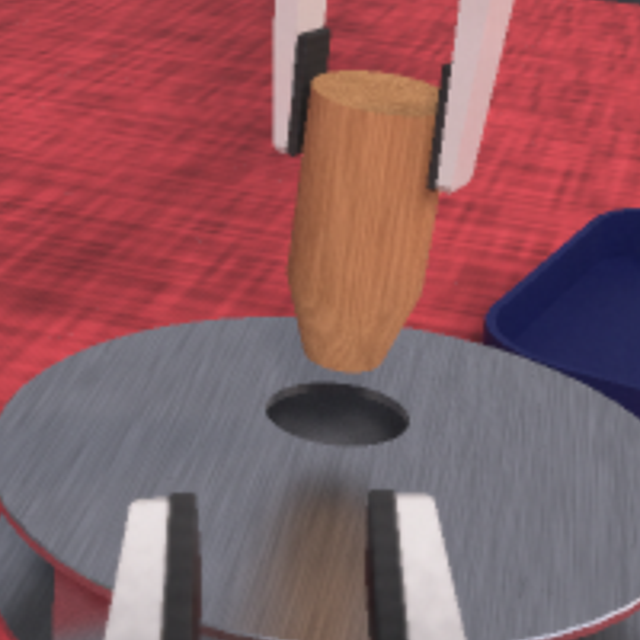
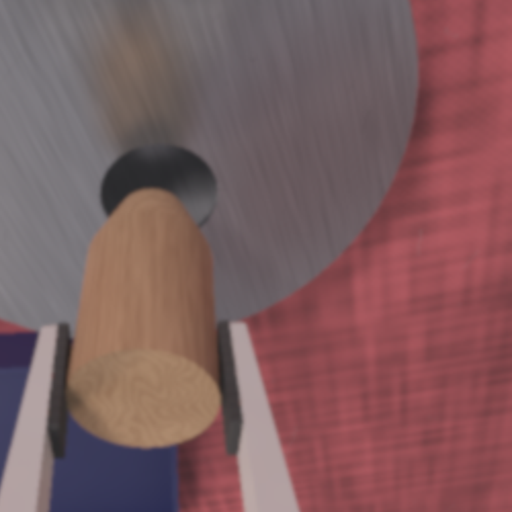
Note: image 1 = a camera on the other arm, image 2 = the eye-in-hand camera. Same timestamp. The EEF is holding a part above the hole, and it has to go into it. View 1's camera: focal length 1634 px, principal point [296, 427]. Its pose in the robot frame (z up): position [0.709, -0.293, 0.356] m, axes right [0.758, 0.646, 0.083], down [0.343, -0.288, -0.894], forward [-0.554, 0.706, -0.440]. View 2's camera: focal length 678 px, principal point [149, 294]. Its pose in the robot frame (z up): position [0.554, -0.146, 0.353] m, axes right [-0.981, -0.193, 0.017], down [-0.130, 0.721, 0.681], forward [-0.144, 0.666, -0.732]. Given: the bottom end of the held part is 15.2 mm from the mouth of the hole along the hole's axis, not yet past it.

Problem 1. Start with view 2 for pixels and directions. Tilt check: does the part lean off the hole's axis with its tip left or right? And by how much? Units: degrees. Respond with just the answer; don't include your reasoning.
Right, 3 deg

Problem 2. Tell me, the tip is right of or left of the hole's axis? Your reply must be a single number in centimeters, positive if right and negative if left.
-0.18

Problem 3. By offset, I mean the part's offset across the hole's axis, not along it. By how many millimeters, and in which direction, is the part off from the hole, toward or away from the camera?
4.6 mm toward the camera

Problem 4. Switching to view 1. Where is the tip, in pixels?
[343, 354]

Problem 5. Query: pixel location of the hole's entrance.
[337, 413]

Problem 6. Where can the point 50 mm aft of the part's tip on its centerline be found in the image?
[381, 107]

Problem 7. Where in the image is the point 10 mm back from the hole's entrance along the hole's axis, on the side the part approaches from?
[342, 368]

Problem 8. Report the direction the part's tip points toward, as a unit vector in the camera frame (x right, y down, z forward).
[-0.12, 0.88, 0.47]

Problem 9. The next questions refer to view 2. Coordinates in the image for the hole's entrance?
[159, 196]

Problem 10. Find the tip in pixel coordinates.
[152, 217]

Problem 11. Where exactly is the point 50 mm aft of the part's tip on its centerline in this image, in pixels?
[143, 388]

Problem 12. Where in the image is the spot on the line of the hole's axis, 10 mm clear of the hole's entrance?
[160, 220]

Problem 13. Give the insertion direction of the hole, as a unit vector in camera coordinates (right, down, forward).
[-0.02, -0.68, 0.73]

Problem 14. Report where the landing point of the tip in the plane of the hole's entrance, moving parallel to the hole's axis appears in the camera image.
[151, 180]

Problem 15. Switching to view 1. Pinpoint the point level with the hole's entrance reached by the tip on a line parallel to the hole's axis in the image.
[335, 423]

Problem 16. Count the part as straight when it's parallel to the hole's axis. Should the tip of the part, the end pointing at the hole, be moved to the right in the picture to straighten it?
Yes

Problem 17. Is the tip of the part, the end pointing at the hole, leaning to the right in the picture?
No
